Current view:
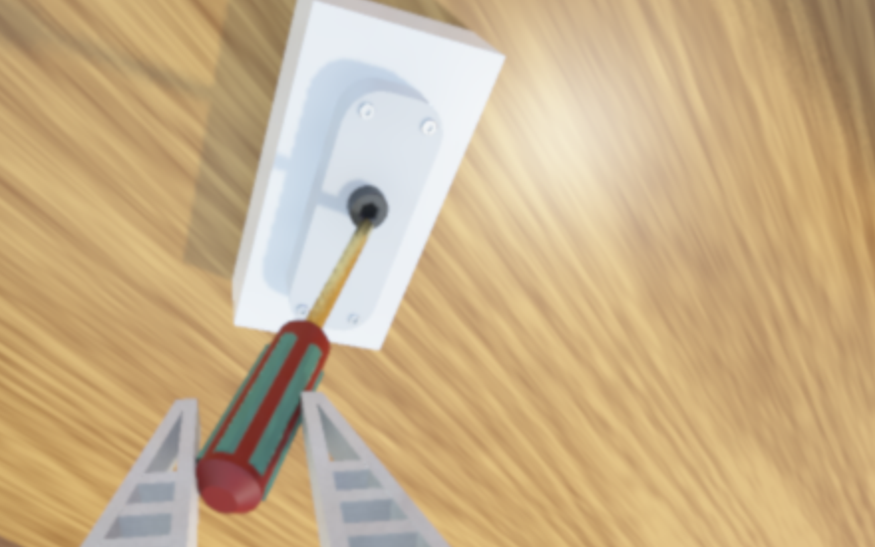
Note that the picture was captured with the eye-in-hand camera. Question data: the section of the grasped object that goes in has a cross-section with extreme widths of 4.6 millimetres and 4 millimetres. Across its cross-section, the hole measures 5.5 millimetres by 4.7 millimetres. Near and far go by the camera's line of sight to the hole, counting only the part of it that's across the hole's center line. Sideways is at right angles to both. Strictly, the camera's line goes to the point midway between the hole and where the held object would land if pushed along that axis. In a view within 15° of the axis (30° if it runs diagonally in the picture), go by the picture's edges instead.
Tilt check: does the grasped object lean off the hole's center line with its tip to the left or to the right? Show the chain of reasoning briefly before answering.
Tip at (366, 225)
50 mm back along its center line: (320, 311)
If it were straight, that would be at (404, 322)
The difference has a component of 72.8 px to the left
At about 4.43 px/mm, that's 72.8 / 4.43 = 16.4 mm
Its tail end leans asin(16.4 / 50) = 19° that way, so its tip points to the right
Answer: right
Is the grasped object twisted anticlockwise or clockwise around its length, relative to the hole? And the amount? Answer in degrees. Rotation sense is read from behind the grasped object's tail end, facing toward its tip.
Unclear from this view: somewhere between 8° clockwise and 24° anticlockwise. A closer look or another angle would help.
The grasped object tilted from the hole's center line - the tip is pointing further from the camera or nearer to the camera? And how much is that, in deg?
further, 12°
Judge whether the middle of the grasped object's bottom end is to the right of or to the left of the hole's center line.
left
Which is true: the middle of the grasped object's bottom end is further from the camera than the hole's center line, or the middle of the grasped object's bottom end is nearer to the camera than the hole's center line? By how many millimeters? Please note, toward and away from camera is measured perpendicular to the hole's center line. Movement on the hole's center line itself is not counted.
further, 2.5 mm
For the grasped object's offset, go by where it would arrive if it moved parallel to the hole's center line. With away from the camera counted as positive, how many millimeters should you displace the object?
-2.5 mm
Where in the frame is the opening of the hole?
(369, 212)
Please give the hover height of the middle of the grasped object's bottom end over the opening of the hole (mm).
1.6 mm
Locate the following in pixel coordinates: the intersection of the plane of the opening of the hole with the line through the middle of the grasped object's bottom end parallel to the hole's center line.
(365, 223)
